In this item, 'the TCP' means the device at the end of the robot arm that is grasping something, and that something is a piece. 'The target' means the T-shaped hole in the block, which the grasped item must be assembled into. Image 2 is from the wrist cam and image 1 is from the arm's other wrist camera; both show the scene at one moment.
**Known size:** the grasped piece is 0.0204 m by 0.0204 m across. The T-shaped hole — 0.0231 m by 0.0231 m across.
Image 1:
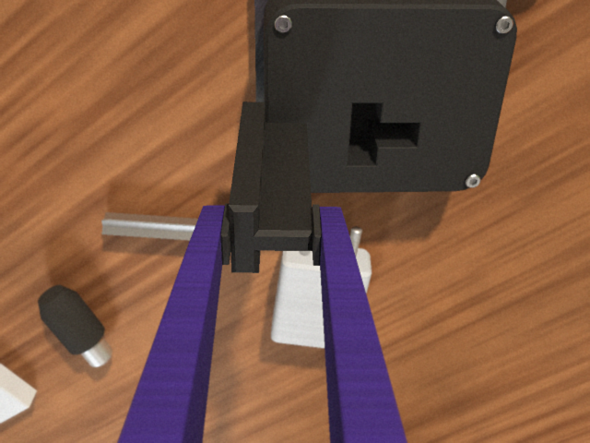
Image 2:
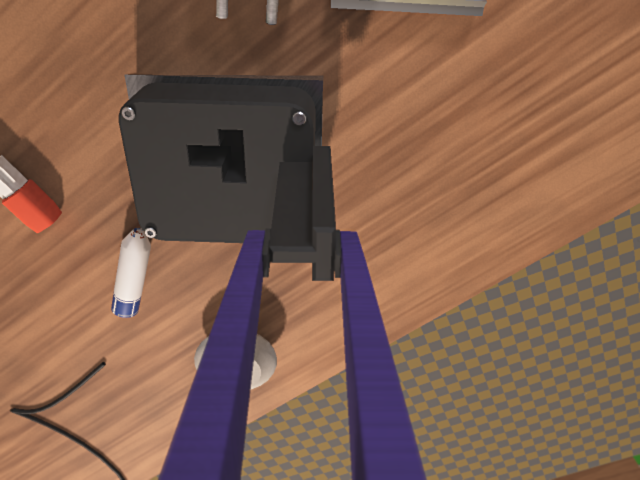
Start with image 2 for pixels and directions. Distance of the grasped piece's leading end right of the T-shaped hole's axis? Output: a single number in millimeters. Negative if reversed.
35.8

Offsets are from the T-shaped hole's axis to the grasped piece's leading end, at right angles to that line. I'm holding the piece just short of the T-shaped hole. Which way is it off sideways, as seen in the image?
Right.

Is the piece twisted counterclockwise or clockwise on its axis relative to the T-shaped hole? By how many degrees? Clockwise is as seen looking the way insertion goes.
0.0°

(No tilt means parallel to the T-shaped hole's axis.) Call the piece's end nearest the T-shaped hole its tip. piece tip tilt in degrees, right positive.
-2.5

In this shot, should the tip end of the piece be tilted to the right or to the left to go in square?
It should be tilted to the right.
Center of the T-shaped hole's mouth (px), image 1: x=384, y=135
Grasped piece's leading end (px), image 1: x=275, y=129
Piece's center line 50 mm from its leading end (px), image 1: x=272, y=213
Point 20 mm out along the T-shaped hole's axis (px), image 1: x=395, y=165
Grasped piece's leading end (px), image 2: x=304, y=167
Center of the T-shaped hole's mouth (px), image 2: x=216, y=156
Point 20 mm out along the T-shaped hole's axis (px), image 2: x=205, y=177
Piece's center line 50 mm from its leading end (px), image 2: x=302, y=233
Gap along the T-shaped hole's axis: 1.7 mm
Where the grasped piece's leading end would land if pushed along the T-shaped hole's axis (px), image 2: x=305, y=166
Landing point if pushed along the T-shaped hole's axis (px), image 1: x=274, y=127

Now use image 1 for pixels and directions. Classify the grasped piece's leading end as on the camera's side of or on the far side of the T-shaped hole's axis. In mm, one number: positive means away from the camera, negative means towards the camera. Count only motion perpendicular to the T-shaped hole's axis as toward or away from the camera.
-11.8

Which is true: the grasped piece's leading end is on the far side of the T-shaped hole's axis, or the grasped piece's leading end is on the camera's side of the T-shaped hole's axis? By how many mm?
Camera's side, 11.8 mm

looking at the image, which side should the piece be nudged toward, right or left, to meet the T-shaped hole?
right

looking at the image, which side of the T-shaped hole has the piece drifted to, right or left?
left
